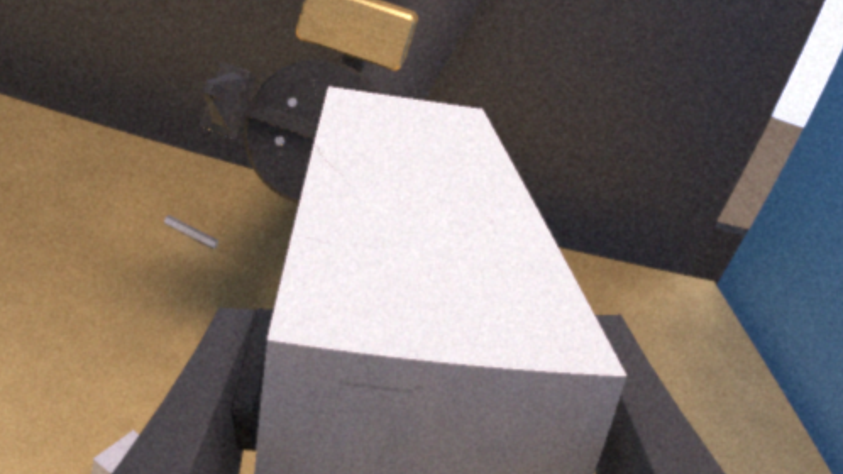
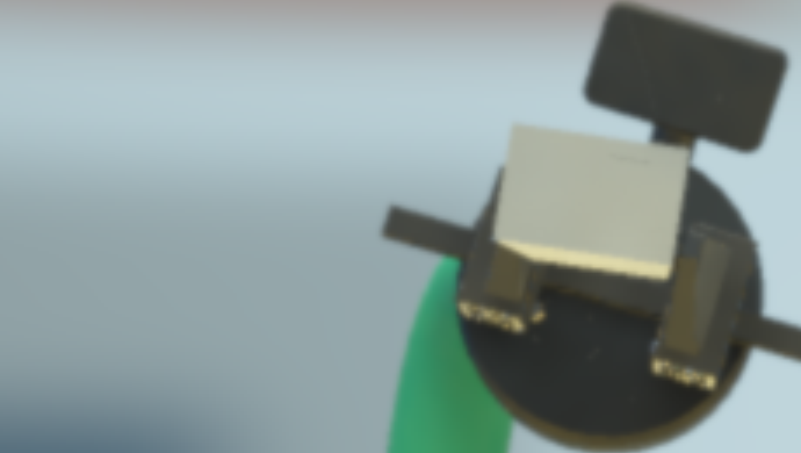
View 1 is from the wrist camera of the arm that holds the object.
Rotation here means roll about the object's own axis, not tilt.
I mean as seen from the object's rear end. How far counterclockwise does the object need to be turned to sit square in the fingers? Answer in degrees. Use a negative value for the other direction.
8

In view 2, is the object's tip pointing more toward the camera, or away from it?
toward

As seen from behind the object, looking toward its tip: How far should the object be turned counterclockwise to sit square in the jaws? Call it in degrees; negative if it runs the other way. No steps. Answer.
8

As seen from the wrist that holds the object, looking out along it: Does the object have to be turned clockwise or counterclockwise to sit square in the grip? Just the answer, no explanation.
counterclockwise

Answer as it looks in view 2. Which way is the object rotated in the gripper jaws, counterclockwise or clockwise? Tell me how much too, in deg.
counterclockwise, 8°

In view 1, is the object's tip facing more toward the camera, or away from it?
away
